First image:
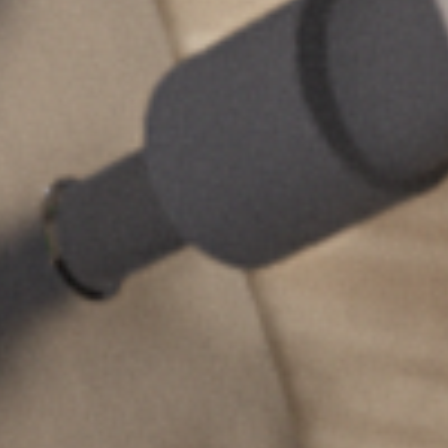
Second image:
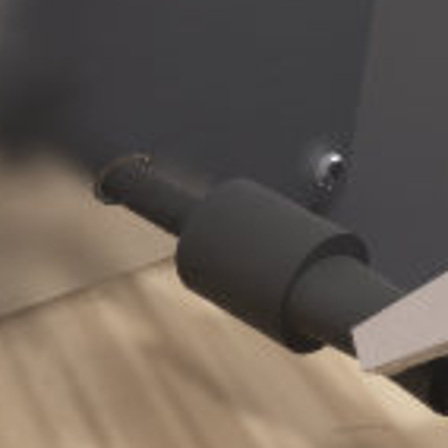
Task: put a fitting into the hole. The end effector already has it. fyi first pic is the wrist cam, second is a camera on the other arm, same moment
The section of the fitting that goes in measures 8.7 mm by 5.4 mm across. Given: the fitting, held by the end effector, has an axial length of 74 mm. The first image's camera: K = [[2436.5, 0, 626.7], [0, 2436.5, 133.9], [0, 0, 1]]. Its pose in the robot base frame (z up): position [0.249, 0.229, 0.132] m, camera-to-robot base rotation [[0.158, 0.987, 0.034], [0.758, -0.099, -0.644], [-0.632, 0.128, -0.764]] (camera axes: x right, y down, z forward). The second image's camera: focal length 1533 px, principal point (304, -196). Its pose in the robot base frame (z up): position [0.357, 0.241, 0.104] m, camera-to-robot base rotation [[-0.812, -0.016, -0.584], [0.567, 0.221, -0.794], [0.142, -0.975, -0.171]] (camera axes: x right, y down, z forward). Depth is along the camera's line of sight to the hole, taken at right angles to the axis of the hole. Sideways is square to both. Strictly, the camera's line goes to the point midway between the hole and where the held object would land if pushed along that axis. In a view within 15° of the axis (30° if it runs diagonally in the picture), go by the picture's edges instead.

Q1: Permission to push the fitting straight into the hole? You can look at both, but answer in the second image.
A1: No. Turn the fitting 8 degrees anticlockwise, as seen from its rear end. Then push it straight in.
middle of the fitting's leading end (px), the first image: (84, 238)
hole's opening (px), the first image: (83, 239)
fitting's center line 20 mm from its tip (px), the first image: (240, 156)
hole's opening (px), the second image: (122, 179)
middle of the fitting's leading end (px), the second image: (123, 179)
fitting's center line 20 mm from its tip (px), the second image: (229, 239)
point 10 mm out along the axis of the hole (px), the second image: (173, 208)
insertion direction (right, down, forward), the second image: [-0.74, -0.22, 0.64]
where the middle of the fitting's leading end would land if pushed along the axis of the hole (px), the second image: (122, 179)
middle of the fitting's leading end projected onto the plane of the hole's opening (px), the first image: (83, 238)
